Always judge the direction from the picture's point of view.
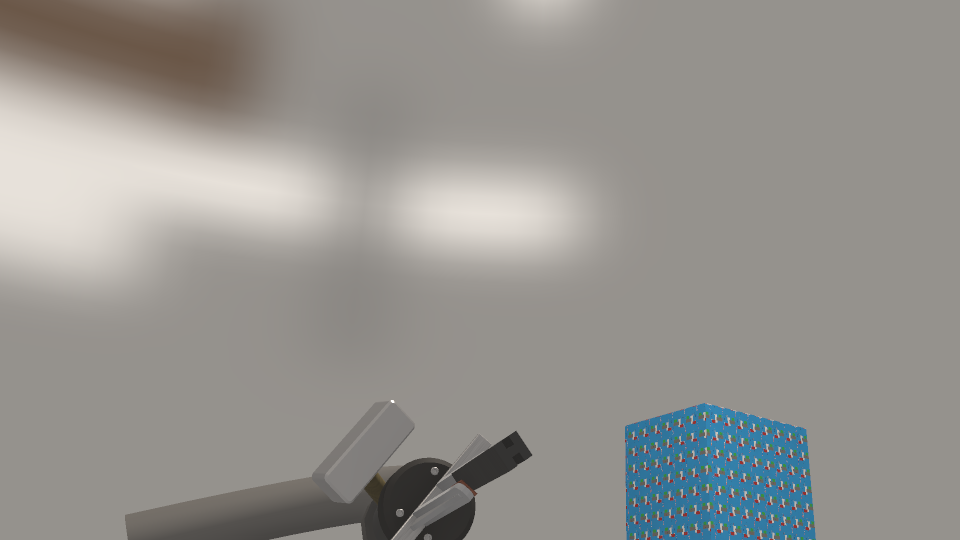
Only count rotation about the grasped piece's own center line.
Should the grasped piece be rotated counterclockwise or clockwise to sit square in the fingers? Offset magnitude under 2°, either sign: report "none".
Counterclockwise
